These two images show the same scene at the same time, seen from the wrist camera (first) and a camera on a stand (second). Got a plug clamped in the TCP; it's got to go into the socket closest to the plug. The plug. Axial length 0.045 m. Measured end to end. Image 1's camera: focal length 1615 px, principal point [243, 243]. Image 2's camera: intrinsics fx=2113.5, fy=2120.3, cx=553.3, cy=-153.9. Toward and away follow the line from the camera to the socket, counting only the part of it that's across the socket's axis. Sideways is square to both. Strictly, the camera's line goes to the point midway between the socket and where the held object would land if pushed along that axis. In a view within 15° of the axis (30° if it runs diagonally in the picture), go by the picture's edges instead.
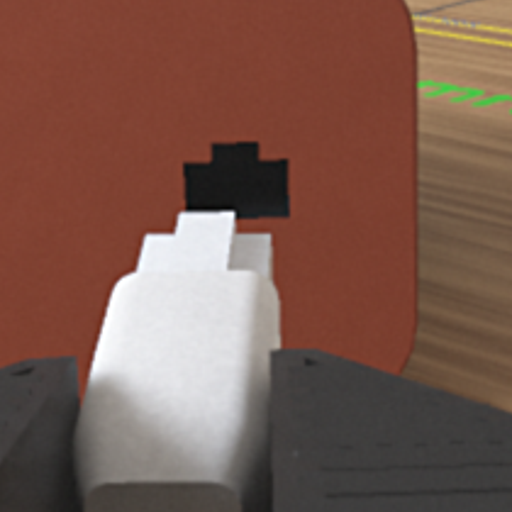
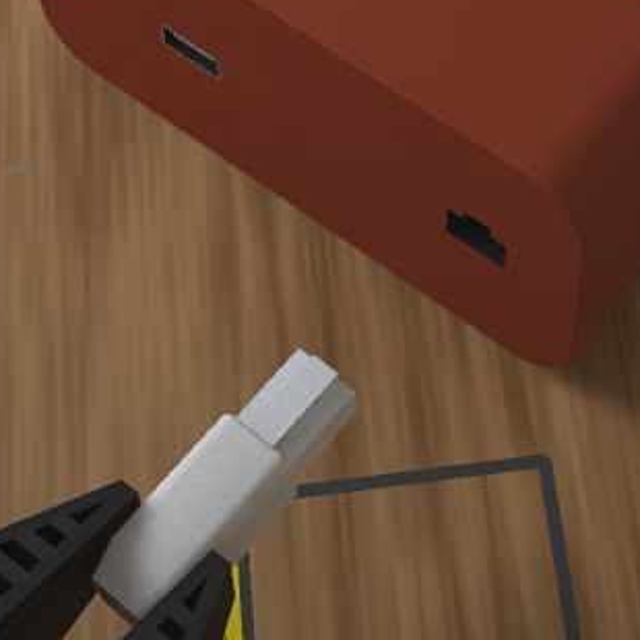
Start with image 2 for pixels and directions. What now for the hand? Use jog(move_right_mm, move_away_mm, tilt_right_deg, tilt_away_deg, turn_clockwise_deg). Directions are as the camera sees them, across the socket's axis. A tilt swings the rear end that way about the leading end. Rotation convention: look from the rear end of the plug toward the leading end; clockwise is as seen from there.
jog(3.2, 2.8, 1, -6, 0)
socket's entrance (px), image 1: [236, 190]
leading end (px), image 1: [210, 265]
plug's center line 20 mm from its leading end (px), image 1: [193, 369]
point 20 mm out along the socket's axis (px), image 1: [235, 247]
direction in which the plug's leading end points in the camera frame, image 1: [0.05, -0.41, 0.91]
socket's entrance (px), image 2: [475, 238]
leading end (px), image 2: [329, 378]
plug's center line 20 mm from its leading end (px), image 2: [240, 477]
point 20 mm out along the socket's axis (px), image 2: [401, 325]
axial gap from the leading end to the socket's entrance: 35 mm
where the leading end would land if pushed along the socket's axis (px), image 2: [466, 220]
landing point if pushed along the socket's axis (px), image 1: [217, 160]
